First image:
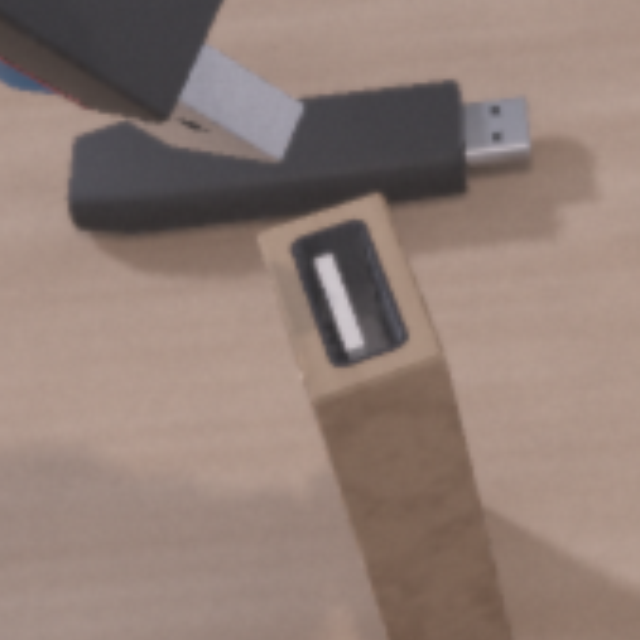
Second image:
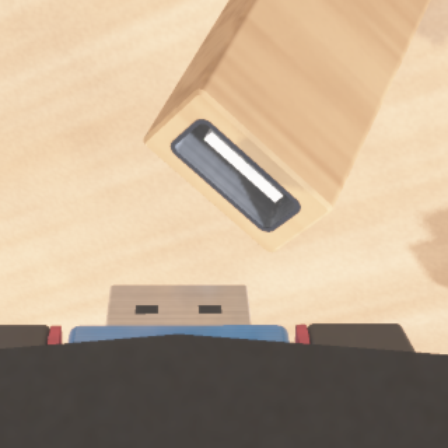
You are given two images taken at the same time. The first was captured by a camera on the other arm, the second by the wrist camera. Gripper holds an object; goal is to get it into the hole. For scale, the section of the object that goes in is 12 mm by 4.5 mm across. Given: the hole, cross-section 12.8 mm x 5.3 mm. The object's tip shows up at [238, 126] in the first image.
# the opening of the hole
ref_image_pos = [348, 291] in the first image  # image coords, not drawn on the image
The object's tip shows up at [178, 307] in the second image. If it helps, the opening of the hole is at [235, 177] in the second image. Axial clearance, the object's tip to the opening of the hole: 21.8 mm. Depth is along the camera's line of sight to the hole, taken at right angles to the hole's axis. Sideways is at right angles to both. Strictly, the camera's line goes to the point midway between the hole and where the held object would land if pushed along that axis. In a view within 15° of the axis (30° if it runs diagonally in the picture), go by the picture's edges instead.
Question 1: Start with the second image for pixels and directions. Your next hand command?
Tilt the object's back end 10° left and 30° away from the camera, pivoting on its tip. Roll it 41° clockwise, as seen from its back end. Move the object 1 mm left and 4 mm away from the camera. Then push it straight in.
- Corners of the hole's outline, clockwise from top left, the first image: [294, 243], [358, 221], [404, 341], [337, 365]
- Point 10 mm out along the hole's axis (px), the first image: [325, 210]
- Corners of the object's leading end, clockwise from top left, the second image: [109, 284], [247, 283], [246, 331], [111, 331]
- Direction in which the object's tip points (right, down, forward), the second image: [0.01, -0.49, 0.87]
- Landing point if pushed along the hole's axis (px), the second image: [260, 154]
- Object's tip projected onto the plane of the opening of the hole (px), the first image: [295, 311]
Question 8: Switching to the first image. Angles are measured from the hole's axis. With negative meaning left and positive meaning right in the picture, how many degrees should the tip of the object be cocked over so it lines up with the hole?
-31°
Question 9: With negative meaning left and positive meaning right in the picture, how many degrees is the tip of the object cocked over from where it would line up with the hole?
31°
